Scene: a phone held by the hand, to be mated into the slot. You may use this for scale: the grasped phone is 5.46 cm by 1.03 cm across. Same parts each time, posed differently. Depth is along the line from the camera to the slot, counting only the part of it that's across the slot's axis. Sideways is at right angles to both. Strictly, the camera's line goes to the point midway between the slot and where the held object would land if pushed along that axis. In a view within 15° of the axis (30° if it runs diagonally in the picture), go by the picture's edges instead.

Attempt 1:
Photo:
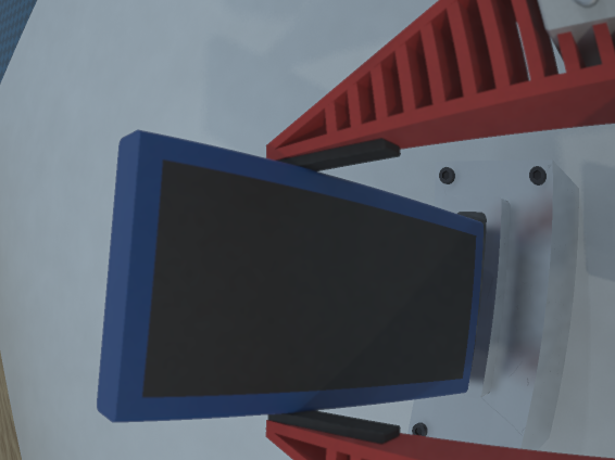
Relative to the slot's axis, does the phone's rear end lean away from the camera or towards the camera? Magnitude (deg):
8.8 deg away

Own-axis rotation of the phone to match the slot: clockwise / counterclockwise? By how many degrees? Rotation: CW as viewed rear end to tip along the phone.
2.4 deg clockwise

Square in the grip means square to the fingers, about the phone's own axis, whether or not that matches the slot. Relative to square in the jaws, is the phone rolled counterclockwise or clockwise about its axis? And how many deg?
3.7 deg clockwise

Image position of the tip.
[465, 306]

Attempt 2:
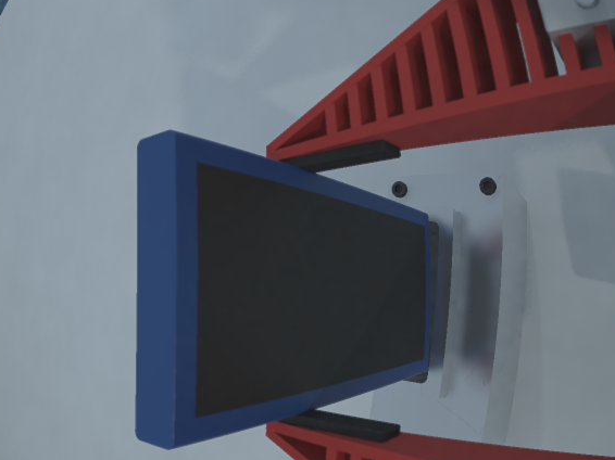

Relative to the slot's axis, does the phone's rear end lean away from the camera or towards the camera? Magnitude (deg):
0.0 deg

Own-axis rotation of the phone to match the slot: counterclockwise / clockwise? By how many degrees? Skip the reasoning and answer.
3.4 deg clockwise

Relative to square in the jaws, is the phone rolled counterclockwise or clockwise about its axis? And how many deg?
0.1 deg clockwise

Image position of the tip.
[417, 292]

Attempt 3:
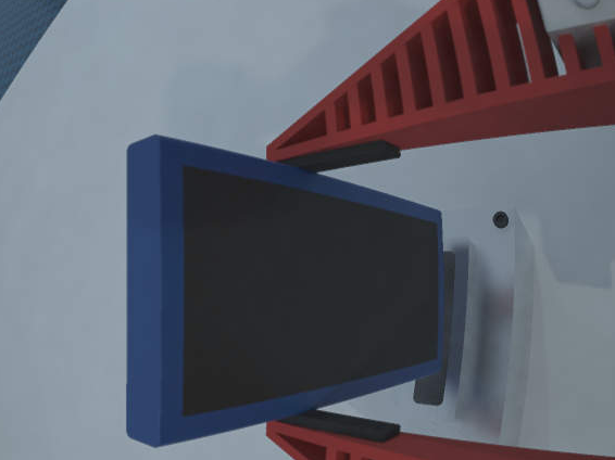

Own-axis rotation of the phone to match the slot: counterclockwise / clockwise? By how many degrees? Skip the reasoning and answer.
0.0 deg

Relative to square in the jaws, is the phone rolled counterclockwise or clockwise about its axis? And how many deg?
0.0 deg

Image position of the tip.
[430, 291]

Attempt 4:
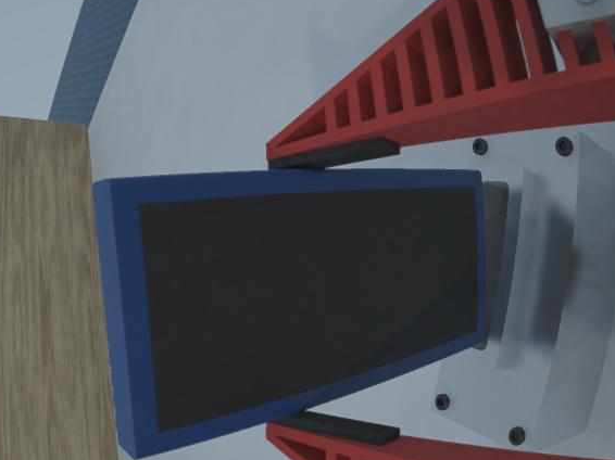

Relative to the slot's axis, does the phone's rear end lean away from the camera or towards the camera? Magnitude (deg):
3.6 deg towards

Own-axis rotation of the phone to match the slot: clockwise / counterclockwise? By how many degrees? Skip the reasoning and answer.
4.4 deg clockwise

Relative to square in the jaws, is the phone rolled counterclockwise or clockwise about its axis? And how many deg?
5.7 deg clockwise

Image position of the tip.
[472, 257]

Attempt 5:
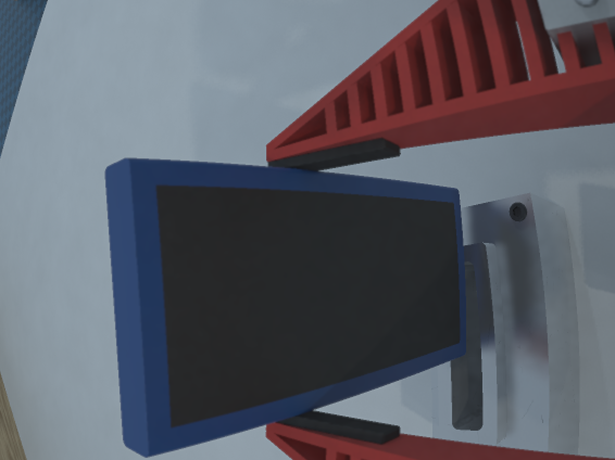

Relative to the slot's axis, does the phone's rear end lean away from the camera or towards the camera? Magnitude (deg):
3.7 deg away

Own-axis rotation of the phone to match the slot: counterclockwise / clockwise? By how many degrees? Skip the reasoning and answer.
5.9 deg counterclockwise

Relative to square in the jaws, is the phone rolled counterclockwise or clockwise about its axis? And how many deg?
0.3 deg clockwise

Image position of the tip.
[451, 272]

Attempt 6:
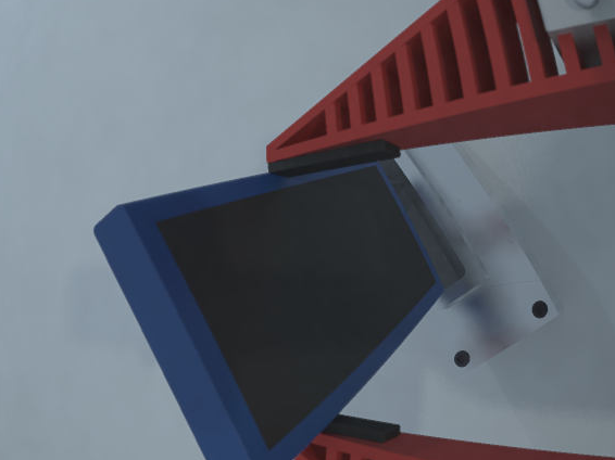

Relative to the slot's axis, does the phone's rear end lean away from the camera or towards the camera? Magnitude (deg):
6.8 deg towards

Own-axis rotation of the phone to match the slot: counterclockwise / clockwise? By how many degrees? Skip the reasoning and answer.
9.5 deg counterclockwise

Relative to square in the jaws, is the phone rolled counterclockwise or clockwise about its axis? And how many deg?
22.4 deg counterclockwise

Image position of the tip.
[399, 227]

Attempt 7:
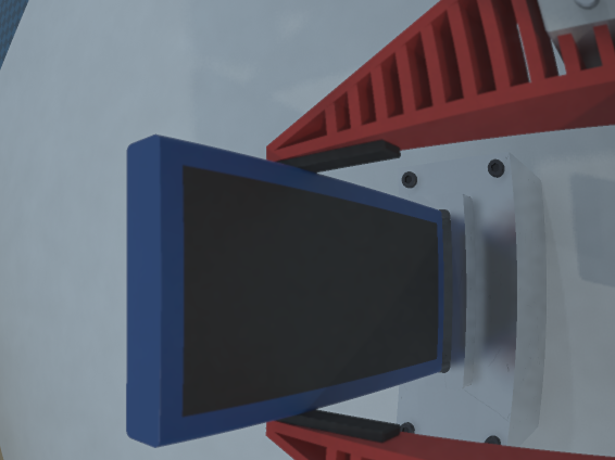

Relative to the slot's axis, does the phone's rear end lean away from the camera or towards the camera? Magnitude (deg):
0.0 deg

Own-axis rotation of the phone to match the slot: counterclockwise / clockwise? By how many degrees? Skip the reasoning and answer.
0.0 deg

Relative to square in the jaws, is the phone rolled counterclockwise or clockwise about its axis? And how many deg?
0.0 deg

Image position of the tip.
[430, 291]

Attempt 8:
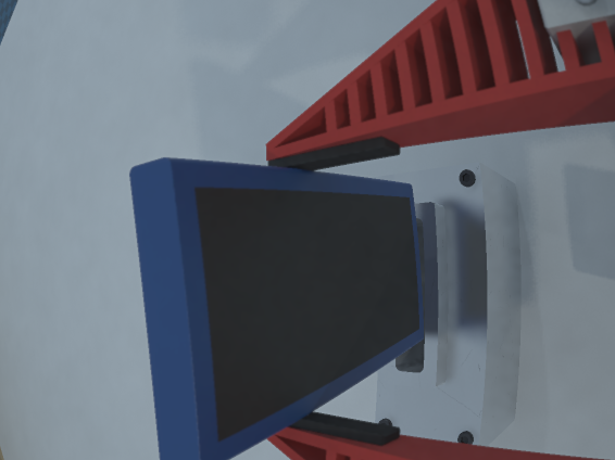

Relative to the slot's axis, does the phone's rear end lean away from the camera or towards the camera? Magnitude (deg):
6.1 deg towards

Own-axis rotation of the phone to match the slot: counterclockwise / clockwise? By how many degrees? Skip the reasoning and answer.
0.9 deg clockwise

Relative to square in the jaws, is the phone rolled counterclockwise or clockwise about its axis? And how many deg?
1.4 deg counterclockwise

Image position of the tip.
[406, 263]
